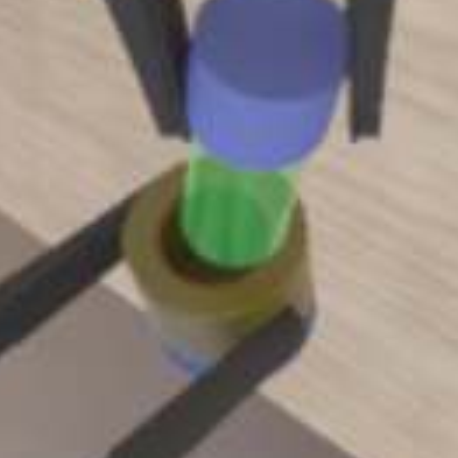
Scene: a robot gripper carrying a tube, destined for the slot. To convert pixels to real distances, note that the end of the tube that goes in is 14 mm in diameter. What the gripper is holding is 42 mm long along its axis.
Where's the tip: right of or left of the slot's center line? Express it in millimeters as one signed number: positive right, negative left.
+3.0
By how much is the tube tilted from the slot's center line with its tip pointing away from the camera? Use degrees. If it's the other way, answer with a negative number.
+3
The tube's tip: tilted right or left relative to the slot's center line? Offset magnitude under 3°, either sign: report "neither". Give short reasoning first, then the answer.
Tip at (234, 223)
30 mm back along its center line: (259, 99)
If it were straight, that would be at (205, 97)
The difference has a component of 52.3 px right
At about 8.96 px/mm, that's 52.3 / 8.96 = 5.8 mm
Its back end leans asin(5.8 / 30) = 11° that way, so its tip points left
Answer: left
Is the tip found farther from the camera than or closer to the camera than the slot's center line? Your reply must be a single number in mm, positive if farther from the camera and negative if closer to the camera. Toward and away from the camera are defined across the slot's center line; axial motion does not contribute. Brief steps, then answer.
Tip at (234, 223), slot at (214, 231)
Gap along the axis ≈ 12.6 mm
Pushed straight in, it lands at (243, 264)
Its miss has a component of 38.8 px closer to the camera
Scale that way ≈ 6.04 px/mm
Offset = 38.8 / 6.04 = 6.4 mm
Answer: -6.4
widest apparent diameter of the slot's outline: 112 px
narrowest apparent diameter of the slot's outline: 98 px
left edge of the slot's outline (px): (159, 246)
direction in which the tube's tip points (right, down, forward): [-0.19, 0.33, 0.93]
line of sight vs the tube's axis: 28°
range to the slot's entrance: 16.9 cm
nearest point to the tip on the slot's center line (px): (202, 189)
